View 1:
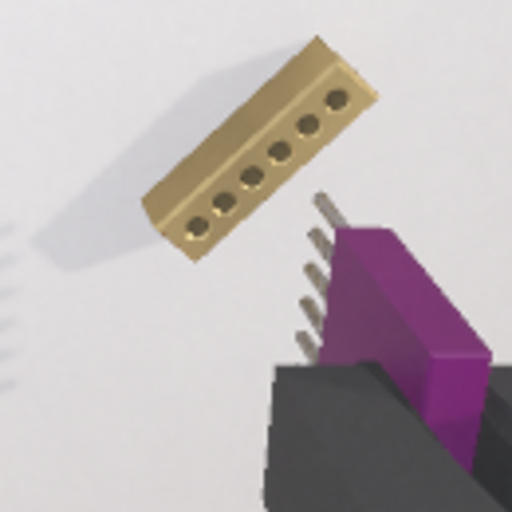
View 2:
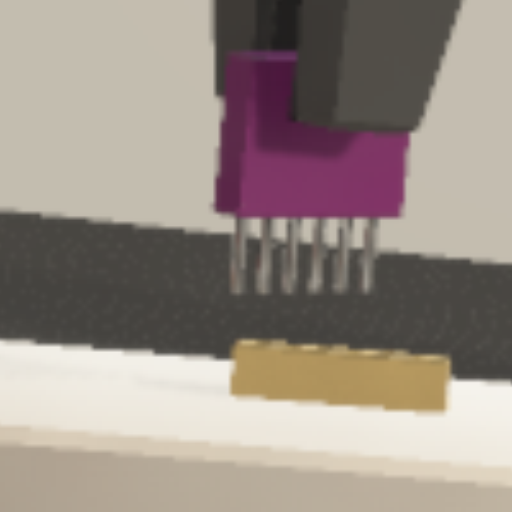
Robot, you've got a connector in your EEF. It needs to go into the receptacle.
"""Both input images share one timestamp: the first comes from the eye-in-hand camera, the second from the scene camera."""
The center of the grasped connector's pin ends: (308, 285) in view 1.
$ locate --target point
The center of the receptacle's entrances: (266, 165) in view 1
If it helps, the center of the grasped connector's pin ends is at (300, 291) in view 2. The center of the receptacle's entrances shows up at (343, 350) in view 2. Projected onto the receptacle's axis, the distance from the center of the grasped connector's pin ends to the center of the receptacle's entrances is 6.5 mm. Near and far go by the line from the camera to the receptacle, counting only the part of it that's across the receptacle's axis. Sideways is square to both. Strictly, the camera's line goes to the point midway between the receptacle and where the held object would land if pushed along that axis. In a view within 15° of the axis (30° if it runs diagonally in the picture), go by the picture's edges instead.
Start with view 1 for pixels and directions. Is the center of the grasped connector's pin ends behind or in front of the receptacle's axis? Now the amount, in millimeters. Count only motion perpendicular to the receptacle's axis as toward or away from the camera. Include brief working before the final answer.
View 1: leading end at (308, 285), receptacle at (266, 165)
View 2: leading end at (300, 291), receptacle at (343, 350)
Let g be the gap along the axis, d the offset away from view 1's camera, and s the offset to the right in view 1
s ≈ -2.7 mm
In view 1 it looks 10.5 mm out along the axis: 0.54 g + 0.84 d + 0.01 s = 10.5
In view 2 it looks 5.8 mm out along the axis: 1.0 g - 0.09 d - 0.03 s = 5.8
Solving: g = 6.5 mm, d = 8.4 mm
=> Behind, 8.4 mm
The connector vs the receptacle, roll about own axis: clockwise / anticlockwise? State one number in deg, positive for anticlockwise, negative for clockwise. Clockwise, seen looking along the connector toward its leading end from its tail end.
41
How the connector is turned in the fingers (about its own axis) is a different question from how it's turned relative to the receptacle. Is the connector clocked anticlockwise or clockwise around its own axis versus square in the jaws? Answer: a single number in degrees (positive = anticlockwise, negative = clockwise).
0
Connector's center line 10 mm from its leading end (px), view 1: (354, 354)
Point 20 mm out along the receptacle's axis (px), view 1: (348, 286)
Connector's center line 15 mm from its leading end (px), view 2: (313, 152)
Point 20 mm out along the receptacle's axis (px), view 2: (359, 166)
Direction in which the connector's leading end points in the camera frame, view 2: [-0.09, 1.00, -0.01]
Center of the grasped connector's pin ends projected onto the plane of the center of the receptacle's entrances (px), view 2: (295, 352)
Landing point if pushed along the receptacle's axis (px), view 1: (284, 247)
